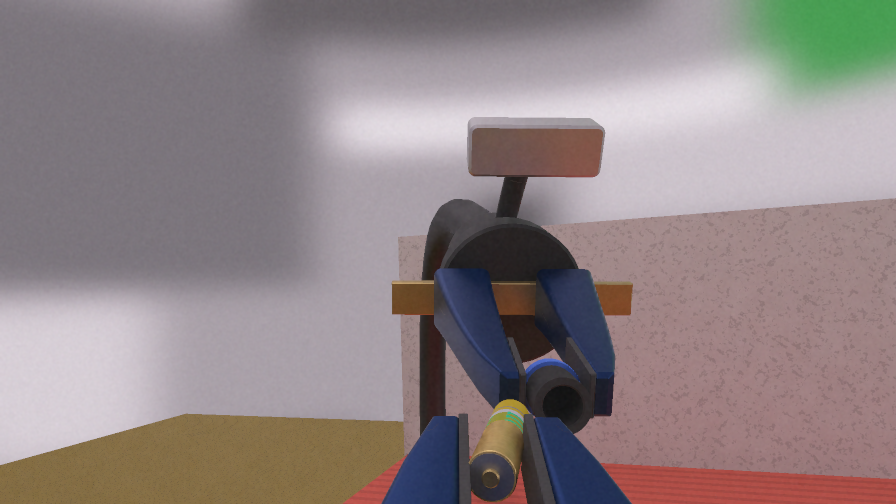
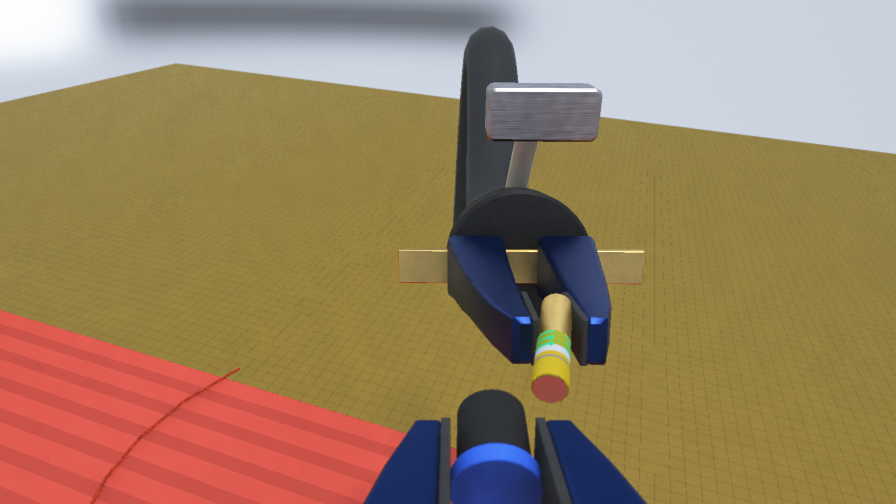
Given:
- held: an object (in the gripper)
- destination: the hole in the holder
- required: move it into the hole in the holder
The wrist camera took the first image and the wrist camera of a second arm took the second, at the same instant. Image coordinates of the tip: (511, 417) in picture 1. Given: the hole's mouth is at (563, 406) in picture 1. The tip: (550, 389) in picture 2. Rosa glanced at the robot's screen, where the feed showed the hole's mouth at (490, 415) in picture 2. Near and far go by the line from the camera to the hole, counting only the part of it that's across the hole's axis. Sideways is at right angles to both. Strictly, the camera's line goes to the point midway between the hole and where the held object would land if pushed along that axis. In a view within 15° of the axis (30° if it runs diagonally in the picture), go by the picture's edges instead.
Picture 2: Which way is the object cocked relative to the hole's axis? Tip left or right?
left
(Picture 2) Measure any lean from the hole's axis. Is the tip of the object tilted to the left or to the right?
The tip is tilted to the left.
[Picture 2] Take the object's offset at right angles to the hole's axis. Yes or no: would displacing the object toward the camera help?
Yes
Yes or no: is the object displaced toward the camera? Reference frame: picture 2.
No
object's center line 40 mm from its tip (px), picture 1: (493, 469)
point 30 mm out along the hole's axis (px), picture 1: (588, 439)
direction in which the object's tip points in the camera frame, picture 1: [0.21, 0.03, 0.98]
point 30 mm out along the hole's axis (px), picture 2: (486, 346)
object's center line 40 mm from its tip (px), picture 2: (556, 312)
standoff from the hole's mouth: 11 mm
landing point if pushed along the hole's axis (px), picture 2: (556, 417)
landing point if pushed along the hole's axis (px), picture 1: (507, 407)
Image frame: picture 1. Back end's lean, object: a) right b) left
b
